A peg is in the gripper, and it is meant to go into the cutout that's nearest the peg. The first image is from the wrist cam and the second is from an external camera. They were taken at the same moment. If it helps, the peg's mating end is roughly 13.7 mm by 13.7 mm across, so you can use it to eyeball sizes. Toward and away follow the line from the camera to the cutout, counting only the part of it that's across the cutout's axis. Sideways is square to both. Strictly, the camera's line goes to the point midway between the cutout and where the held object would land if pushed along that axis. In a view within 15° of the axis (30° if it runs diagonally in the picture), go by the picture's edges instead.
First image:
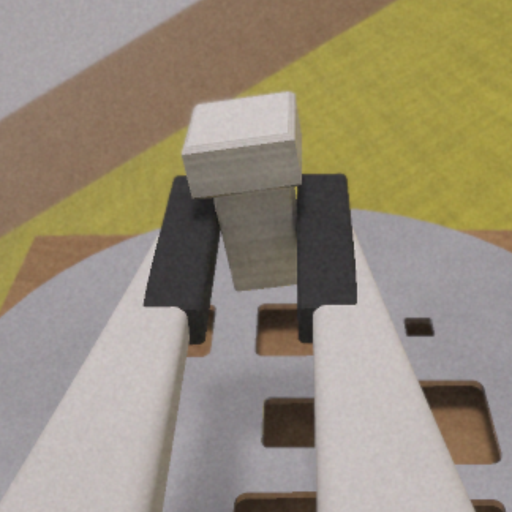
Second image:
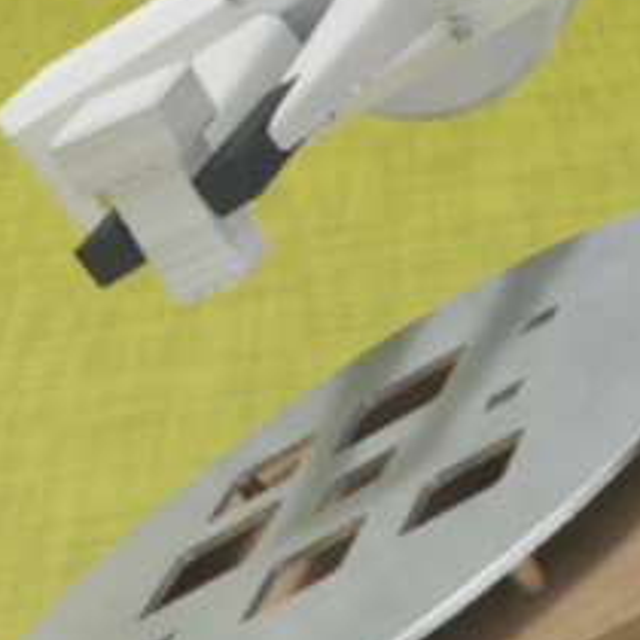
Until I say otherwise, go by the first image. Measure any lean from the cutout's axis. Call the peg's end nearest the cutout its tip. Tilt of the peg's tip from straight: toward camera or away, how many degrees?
Toward, 2°

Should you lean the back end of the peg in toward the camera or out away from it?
toward

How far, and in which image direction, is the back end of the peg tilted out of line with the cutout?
8° to the left

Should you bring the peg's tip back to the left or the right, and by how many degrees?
The left, 8°

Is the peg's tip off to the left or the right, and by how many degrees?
The right, 8°

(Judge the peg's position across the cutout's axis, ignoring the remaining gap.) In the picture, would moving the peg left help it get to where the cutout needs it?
No

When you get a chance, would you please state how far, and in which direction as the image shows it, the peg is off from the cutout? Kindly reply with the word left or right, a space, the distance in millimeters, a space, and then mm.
left 4 mm

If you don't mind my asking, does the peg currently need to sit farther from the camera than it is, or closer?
closer

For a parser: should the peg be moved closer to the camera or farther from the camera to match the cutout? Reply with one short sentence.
It should be moved closer to the camera.

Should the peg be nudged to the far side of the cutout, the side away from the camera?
No
